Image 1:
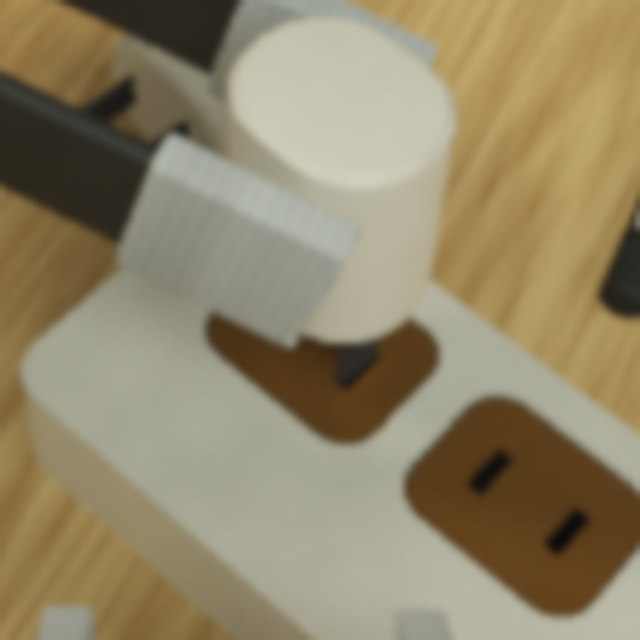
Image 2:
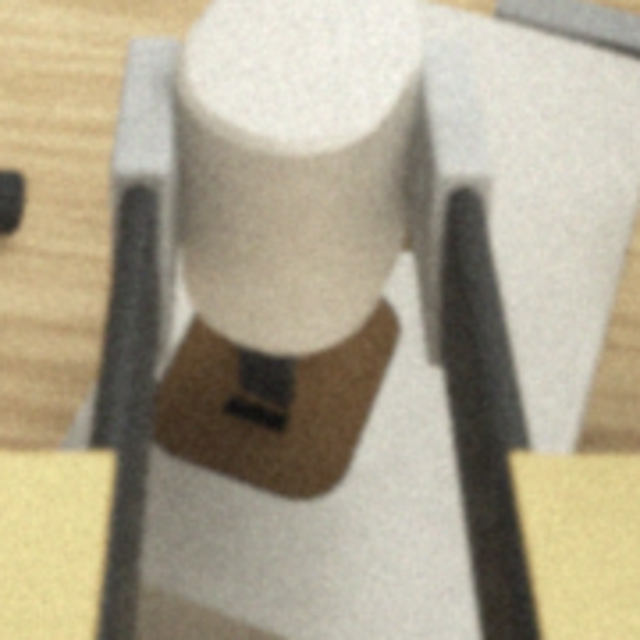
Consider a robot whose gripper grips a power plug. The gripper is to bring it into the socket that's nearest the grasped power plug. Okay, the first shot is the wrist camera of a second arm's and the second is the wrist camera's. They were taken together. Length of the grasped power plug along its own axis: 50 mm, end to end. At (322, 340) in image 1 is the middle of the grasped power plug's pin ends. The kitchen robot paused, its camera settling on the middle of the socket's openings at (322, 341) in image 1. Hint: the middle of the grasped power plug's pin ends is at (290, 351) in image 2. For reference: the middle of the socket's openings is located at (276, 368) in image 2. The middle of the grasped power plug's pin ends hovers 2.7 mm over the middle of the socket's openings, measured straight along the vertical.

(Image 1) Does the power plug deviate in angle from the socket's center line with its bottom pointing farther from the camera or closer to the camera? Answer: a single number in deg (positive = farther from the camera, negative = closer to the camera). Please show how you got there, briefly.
If it were straight, the power plug would be seen about 32° from end-on
It's seen about 34° from end-on
Its back end leans 34 - 32 = 2° farther from the camera, so its bottom points closer to the camera
Answer: -2

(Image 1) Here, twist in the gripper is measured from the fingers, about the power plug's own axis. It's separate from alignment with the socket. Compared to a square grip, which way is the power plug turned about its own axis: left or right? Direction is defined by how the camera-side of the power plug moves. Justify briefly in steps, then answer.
Across its bottom, its midline runs from (286, 309) to (359, 372)
Square in the fingers, that would run from (273, 325) to (371, 356)
So it's rolled about 26° left
Answer: Left

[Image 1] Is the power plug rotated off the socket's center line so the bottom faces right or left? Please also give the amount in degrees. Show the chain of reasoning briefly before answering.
Bottom at (322, 340)
50 mm back along its center line: (341, 94)
If it were straight, that would be at (360, 108)
The difference has a component of 20.7 px left
At about 8.97 px/mm, that's 20.7 / 8.97 = 2.3 mm
Its back end leans asin(2.3 / 50) = 3° that way, so its bottom points right
Answer: 3° right

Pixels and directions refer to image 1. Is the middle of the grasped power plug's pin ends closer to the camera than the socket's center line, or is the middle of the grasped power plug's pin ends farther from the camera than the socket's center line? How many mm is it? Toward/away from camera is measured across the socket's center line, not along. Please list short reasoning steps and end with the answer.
Image 1: bottom at (322, 340), socket at (322, 341)
Image 2: bottom at (290, 351), socket at (276, 368)
Let g be the gap along the axis, d the offset away from image 1's camera, and s the offset to the right in image 1
s ≈ 0.0 mm
In image 1 it looks 0.1 mm out along the axis: 0.52 g + 0.85 d = 0.1
In image 2 it looks 1.9 mm out along the axis: 0.6 g - 0.2 d + 0.78 s = 1.9
Solving: g = 2.7 mm, d = -1.5 mm
Answer: 1.5 mm closer
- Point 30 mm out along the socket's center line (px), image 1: (342, 216)
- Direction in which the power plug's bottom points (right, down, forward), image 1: [0.00, 0.57, 0.82]
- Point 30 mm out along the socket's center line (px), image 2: (287, 186)
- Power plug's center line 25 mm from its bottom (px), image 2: (295, 210)
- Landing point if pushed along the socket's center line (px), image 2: (289, 366)
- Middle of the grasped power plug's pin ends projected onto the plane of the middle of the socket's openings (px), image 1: (320, 350)

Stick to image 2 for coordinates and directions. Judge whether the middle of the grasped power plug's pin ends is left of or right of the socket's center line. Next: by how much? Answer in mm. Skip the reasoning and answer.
1.5 mm right

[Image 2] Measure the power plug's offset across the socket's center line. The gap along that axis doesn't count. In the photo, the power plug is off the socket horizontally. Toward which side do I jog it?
The left side
